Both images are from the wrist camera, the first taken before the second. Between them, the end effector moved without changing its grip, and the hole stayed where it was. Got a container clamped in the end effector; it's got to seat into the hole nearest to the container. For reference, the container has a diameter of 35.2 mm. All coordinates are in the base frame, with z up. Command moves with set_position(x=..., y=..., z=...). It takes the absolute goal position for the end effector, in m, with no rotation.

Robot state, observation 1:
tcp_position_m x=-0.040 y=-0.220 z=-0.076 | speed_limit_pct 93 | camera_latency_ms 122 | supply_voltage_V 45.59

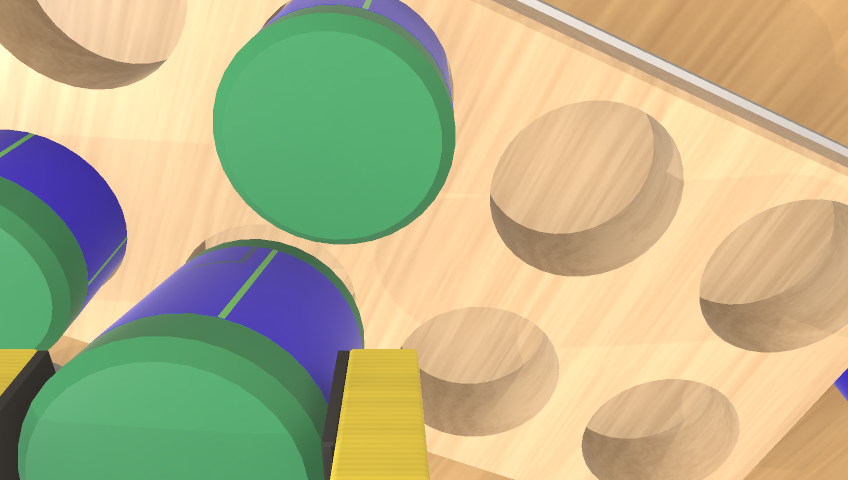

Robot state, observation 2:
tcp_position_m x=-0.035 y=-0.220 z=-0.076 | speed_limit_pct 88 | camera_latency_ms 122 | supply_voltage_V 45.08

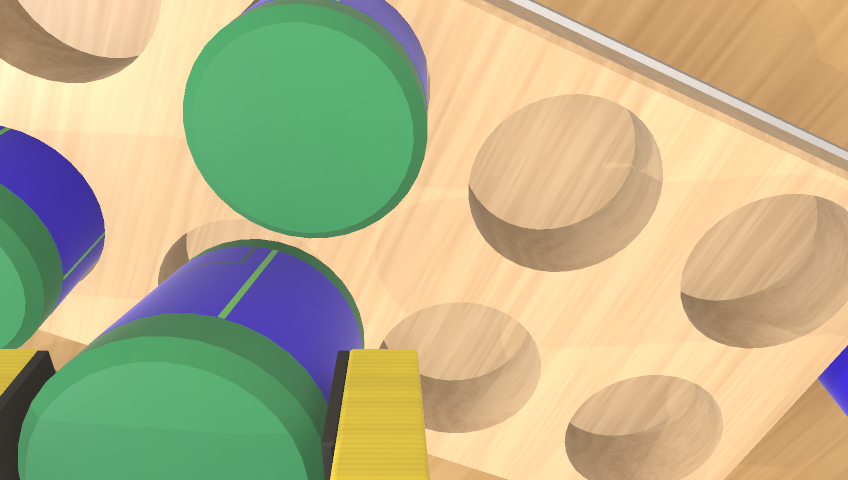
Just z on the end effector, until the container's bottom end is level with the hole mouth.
set_position(x=-0.035, y=-0.220, z=-0.098)
